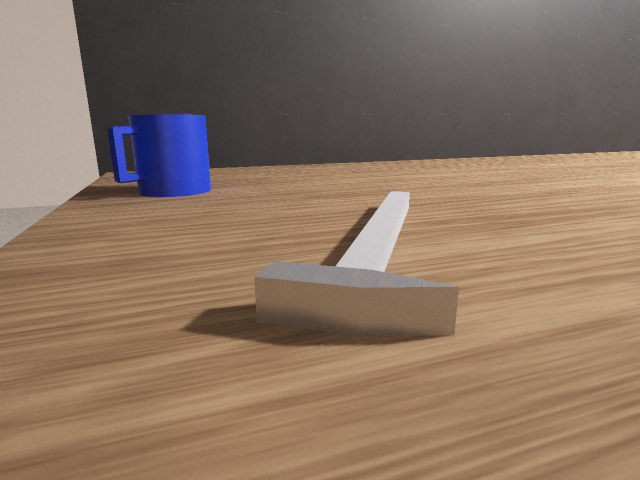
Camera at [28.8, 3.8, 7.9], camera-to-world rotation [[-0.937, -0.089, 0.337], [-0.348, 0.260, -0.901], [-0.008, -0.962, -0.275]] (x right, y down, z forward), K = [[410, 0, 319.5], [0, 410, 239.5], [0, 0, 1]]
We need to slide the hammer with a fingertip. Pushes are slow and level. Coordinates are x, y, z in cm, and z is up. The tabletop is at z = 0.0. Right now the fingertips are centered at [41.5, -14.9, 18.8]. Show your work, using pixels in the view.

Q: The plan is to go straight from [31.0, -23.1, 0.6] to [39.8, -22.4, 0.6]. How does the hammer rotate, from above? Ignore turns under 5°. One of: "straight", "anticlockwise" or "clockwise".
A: Center of mass: [348, 280]
Path: [431, 237] to [303, 229]
Looking along the push, its line passes 9.7 cm right of the center of mass.
Pushing on the right turns it counterclockwise.
Answer: anticlockwise
